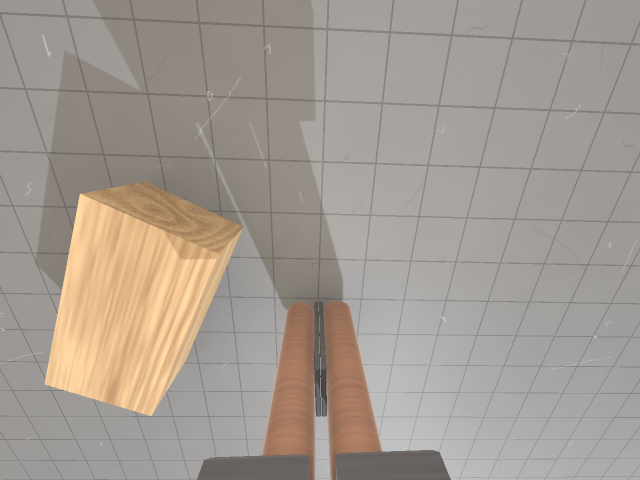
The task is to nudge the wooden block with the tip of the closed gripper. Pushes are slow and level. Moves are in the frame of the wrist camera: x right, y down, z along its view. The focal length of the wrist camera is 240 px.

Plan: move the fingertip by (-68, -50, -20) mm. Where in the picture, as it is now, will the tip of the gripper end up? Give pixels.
(152, 215)

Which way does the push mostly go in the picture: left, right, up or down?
left

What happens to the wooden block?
It slides, and turns counterclockwise by about 45° (seen from above).

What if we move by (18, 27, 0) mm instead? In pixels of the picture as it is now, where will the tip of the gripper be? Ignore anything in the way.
(356, 376)

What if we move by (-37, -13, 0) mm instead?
(243, 295)
